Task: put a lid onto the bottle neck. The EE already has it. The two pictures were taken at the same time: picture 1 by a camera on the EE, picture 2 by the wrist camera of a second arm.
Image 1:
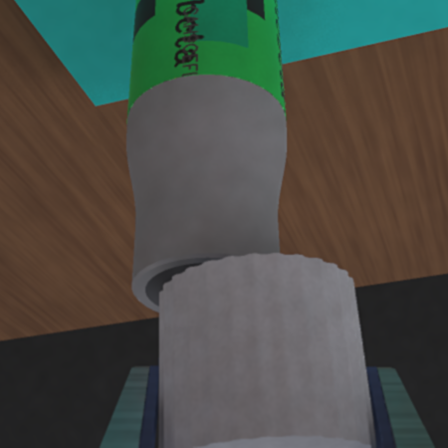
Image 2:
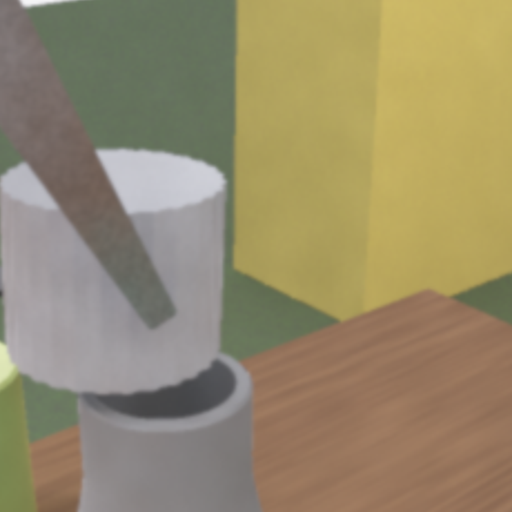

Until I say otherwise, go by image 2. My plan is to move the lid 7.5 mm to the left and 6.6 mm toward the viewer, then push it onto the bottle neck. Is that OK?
Not yet. That move goes the wrong way. Tilt the lid's rear end 2 degrees to the left and 2 degrees toward the viewer, pivoting on its leading end. Shift the lid 7.5 mm to the right and 6.6 mm toward the viewer. Then guide it straight on.
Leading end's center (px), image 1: [256, 294]
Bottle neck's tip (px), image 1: [207, 290]
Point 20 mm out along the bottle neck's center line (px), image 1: [207, 408]
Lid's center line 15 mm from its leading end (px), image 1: [263, 386]
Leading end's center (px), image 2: [113, 344]
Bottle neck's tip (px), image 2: [164, 382]
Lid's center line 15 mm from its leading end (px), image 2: [112, 251]
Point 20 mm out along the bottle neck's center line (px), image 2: [161, 257]
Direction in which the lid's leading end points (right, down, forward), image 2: [-0.06, 0.89, 0.46]
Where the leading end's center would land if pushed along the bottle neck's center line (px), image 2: [114, 363]
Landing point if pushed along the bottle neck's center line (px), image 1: [256, 276]
